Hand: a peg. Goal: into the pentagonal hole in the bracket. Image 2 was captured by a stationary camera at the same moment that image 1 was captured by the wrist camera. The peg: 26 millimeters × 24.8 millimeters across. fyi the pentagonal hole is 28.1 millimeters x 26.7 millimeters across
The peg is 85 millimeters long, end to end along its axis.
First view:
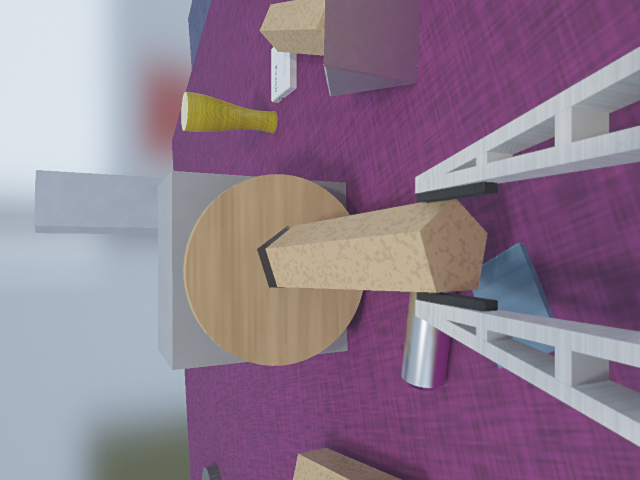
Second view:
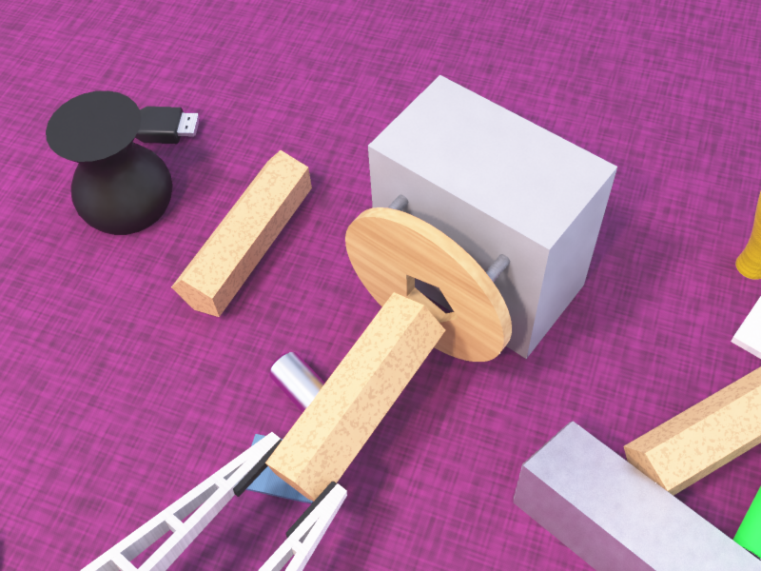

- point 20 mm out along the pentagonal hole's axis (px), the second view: (400, 333)
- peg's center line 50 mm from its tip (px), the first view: (371, 254)
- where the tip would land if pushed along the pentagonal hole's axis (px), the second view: (430, 299)
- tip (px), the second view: (417, 313)
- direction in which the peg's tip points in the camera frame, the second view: [0.58, -0.76, 0.31]
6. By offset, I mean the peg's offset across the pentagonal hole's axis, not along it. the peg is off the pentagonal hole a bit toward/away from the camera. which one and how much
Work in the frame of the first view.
toward, 0.8 mm
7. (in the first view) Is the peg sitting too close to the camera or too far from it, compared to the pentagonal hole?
Too close
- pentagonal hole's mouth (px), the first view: (288, 259)
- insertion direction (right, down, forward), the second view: [0.62, -0.68, 0.40]
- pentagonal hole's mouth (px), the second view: (429, 300)
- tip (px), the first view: (294, 259)
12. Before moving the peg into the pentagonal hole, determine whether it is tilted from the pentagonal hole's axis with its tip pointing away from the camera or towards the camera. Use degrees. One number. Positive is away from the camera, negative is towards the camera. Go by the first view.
-7.2
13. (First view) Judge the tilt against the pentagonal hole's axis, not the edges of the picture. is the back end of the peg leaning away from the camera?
yes
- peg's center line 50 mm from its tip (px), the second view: (345, 411)
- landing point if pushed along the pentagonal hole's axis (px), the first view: (286, 258)
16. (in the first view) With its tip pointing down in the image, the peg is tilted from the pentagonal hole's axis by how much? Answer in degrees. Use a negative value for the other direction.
2.5
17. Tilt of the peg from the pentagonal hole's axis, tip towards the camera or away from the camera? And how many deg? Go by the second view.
towards, 6.1°
